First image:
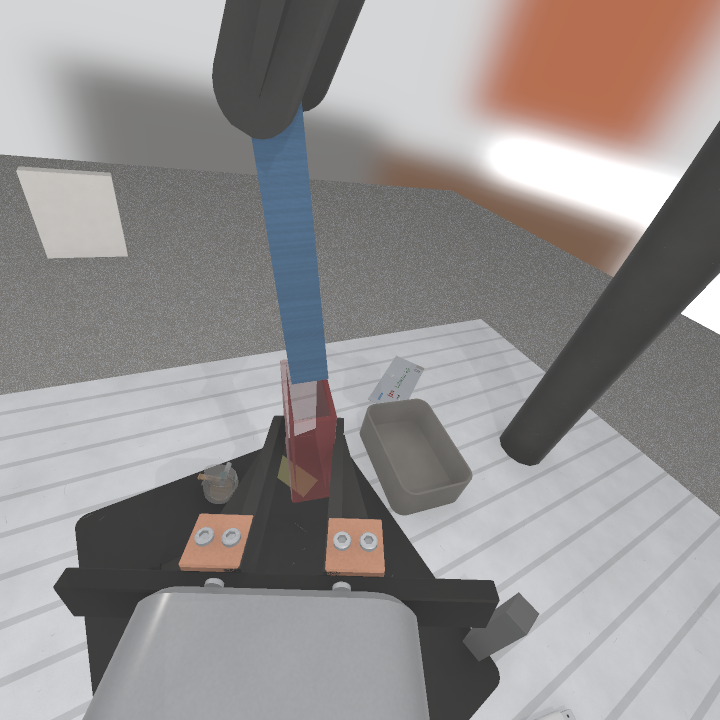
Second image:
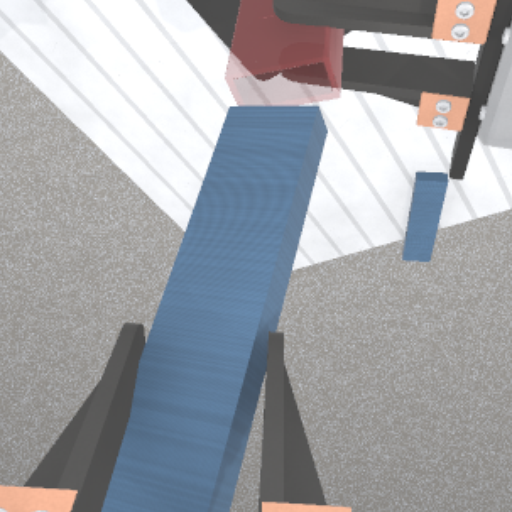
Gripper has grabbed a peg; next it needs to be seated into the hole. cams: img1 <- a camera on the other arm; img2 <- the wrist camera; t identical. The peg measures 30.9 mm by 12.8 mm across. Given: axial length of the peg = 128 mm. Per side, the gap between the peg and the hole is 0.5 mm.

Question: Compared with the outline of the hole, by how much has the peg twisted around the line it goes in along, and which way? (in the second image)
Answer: Clockwise, 1.6°.
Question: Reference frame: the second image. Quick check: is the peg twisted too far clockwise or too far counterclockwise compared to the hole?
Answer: clockwise
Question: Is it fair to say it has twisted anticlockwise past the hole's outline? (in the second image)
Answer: No
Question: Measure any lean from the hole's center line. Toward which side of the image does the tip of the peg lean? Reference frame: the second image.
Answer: Right
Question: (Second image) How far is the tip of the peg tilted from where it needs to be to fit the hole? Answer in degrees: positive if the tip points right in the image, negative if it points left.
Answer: +7.9°
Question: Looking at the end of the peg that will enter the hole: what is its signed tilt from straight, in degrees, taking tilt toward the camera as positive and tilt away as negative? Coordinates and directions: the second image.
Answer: 8.8°
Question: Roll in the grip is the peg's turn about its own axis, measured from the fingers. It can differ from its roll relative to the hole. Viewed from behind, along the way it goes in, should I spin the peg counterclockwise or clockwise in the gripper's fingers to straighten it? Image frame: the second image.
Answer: clockwise
